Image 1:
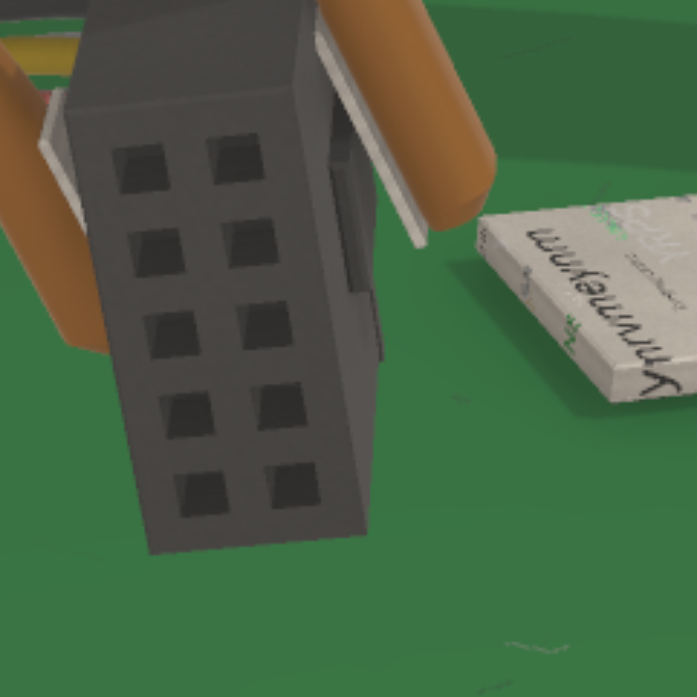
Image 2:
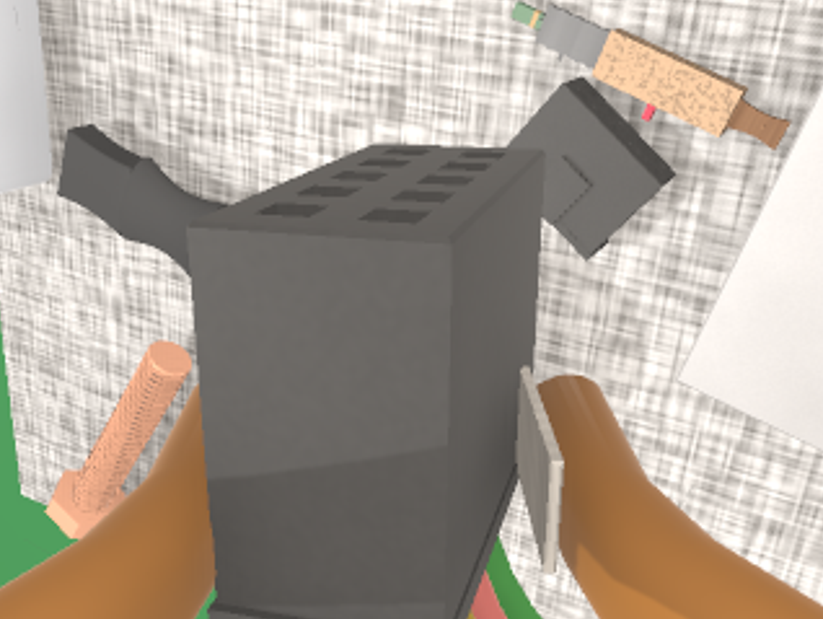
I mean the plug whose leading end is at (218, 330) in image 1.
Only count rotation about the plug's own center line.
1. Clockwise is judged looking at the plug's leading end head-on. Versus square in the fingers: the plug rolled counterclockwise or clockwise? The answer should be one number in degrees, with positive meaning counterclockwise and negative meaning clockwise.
-16
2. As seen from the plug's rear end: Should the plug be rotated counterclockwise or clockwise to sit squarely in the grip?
clockwise
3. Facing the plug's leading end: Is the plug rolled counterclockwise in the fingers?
no
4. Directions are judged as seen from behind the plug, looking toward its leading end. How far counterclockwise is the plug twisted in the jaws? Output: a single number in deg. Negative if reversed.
+16
